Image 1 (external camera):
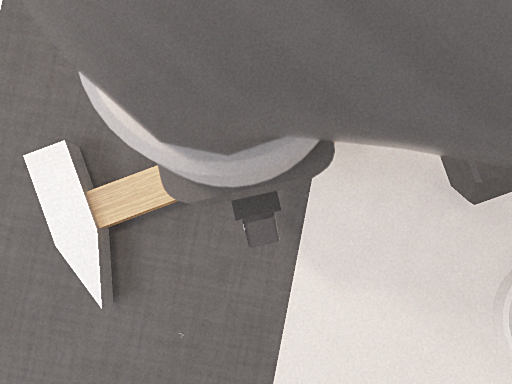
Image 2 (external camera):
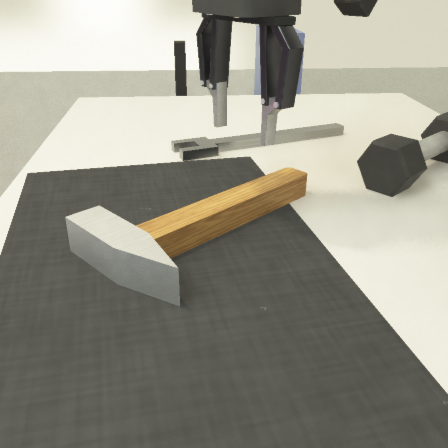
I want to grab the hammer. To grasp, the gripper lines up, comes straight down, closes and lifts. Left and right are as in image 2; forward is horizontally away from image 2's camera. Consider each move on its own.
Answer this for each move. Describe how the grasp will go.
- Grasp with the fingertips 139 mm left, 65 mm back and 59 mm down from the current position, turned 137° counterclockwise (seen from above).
It slips out as the fingers close.
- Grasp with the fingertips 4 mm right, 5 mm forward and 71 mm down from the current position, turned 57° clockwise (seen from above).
A finger hits the hammer on the way in.
